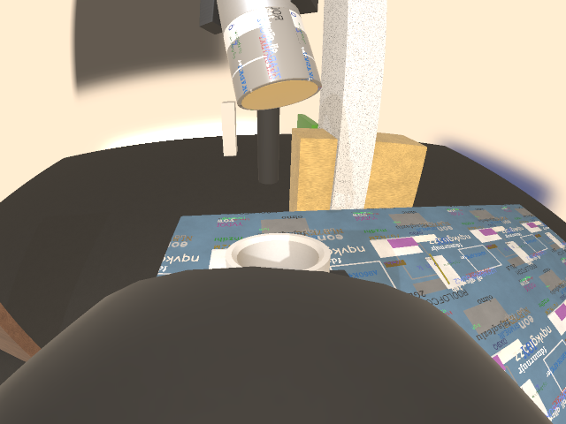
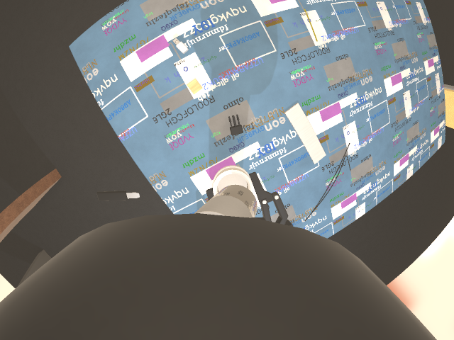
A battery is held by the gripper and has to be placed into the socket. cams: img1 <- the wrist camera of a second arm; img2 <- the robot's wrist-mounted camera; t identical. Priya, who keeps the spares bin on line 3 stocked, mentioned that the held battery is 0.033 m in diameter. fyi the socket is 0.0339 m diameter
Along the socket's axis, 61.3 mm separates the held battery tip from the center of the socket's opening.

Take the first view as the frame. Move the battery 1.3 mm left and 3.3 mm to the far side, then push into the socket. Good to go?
No. That move goes the wrong way. Swing the battery's back end 12° right and 7° to the near side, pivoting on its tip. Shift the battery 1.3 mm left and 3.3 mm to the near side. Then guide it straight in.
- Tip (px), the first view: (279, 96)
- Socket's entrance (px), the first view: (277, 250)
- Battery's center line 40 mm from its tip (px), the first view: (259, 17)
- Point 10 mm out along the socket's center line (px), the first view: (277, 227)
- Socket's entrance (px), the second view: (232, 189)
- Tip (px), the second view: (235, 205)
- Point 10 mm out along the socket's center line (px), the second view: (233, 192)
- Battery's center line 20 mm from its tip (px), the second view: (230, 214)
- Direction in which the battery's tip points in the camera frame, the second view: [0.22, -0.15, 0.96]
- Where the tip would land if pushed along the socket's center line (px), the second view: (232, 186)
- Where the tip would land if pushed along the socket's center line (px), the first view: (280, 247)
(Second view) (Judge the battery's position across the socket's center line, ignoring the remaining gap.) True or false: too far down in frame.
False
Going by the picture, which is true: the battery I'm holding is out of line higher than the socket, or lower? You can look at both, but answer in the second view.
higher
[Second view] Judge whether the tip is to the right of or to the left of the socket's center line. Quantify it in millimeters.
Left, 0.1 mm
